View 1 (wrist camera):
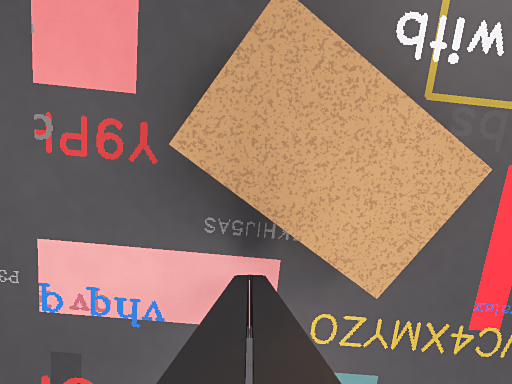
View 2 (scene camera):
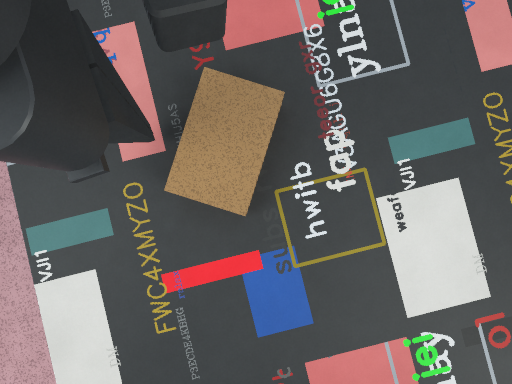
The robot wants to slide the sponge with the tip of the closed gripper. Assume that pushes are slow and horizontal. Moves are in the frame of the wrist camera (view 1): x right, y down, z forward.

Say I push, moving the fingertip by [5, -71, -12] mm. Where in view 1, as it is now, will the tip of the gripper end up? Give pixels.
[260, 125]

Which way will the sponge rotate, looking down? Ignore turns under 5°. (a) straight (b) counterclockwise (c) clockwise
c

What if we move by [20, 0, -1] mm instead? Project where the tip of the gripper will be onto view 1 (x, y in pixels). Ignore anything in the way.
[291, 279]

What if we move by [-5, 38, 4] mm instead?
[240, 352]
